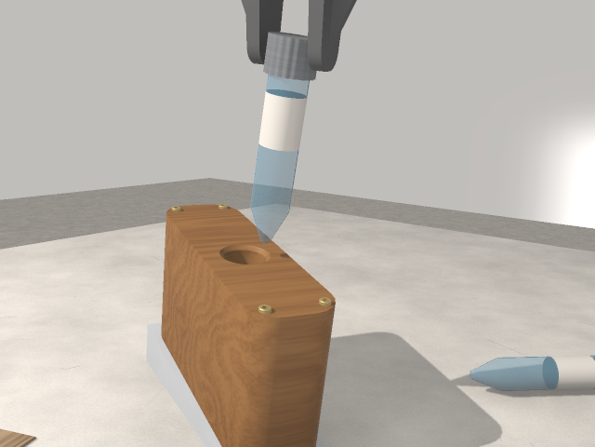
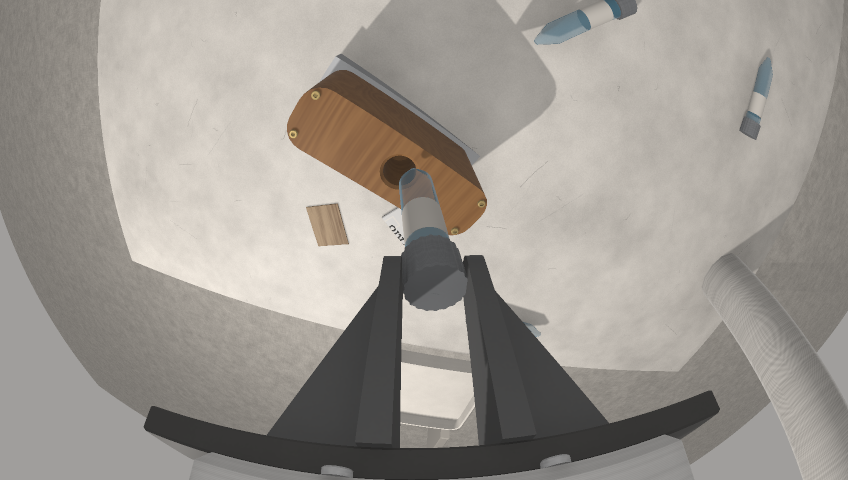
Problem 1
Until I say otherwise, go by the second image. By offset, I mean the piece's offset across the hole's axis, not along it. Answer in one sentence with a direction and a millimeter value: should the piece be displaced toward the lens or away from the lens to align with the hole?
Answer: It should be displaced 2.9 mm away from the lens.
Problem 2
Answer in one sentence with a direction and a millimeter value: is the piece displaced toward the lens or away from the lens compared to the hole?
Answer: It is displaced 2.9 mm toward the lens.
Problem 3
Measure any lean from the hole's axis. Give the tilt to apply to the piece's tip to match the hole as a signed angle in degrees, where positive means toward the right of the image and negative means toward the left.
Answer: +3°
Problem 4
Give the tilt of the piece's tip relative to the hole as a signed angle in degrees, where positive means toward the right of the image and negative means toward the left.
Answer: -3°
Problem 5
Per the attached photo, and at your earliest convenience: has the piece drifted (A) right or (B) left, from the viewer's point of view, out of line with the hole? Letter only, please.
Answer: A
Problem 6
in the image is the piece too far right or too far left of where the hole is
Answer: too far right
